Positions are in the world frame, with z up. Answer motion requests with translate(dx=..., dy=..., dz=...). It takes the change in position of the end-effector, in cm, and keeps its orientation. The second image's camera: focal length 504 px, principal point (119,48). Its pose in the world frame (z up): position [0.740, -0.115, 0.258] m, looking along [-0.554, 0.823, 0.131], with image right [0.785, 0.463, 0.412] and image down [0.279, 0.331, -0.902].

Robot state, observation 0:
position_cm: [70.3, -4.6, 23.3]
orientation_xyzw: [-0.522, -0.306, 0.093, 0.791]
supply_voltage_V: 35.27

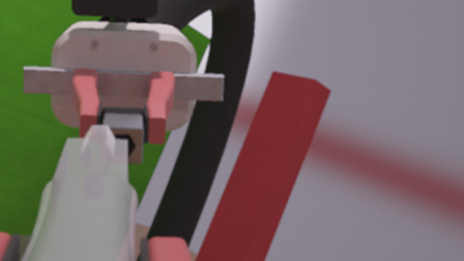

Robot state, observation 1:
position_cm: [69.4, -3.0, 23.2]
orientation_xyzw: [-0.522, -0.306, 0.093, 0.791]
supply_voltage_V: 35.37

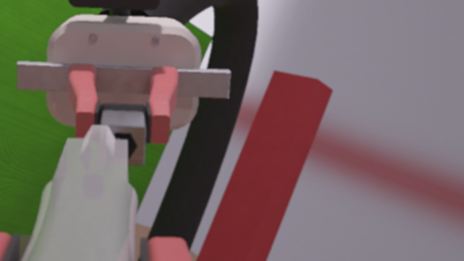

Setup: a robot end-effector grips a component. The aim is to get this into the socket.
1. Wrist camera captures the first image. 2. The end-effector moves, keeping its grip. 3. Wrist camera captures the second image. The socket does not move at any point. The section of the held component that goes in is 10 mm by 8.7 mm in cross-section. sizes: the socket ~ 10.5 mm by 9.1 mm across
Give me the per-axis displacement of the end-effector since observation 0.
[-0.9, 1.6, -0.1]
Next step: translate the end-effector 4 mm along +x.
translate(dx=0.4, dy=0.0, dz=0.0)
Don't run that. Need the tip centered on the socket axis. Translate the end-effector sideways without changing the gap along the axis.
translate(dx=0.7, dy=0.5, dz=0.0)
